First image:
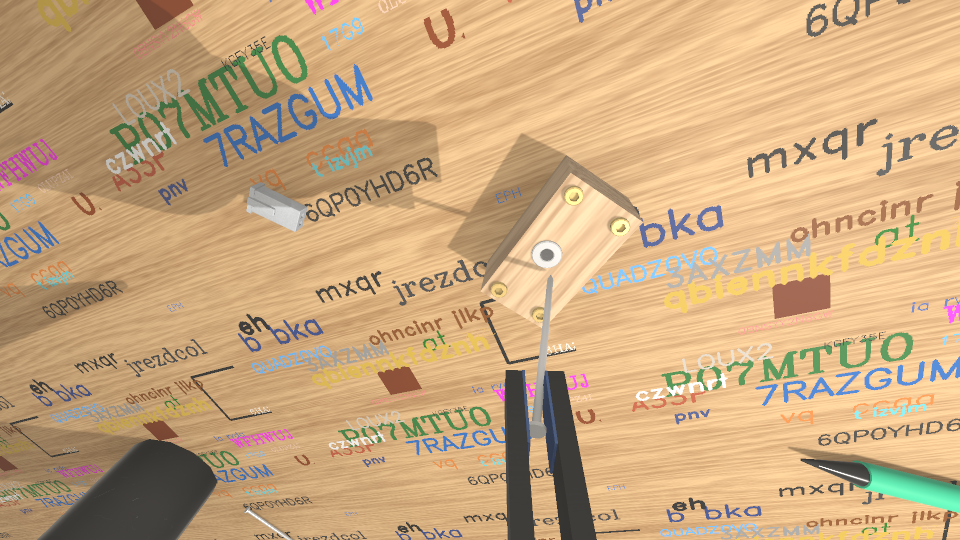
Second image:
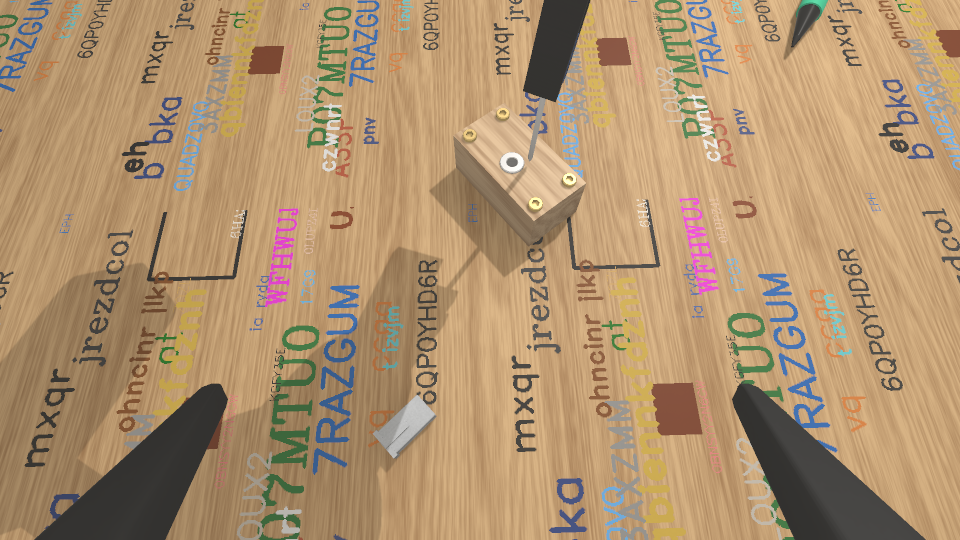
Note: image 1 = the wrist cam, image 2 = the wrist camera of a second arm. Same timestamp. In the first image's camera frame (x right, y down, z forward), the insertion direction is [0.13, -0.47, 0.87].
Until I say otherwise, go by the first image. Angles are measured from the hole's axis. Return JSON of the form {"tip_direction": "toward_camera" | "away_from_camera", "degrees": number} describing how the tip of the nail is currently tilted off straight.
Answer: {"tip_direction": "toward_camera", "degrees": 2}
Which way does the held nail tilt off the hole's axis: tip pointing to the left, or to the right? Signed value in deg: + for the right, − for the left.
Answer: 4
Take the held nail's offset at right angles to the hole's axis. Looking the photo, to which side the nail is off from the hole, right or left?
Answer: Right
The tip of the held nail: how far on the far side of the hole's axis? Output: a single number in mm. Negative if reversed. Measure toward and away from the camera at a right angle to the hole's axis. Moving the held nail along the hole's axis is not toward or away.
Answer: 7.6
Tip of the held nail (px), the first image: (550, 275)
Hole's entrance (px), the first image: (546, 255)
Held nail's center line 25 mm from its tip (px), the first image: (546, 316)
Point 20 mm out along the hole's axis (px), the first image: (547, 283)
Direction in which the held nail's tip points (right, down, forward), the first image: [0.20, -0.51, 0.84]
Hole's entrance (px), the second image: (512, 161)
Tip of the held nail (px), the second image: (529, 161)
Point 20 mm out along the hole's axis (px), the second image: (514, 133)
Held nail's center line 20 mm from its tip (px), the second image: (534, 136)
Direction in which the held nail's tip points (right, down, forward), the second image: [-0.02, 0.30, 0.95]
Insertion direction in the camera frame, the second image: [0.00, 0.38, 0.92]
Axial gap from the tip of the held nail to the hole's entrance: 1.4 mm
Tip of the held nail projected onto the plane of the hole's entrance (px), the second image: (529, 163)
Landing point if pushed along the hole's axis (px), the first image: (550, 273)
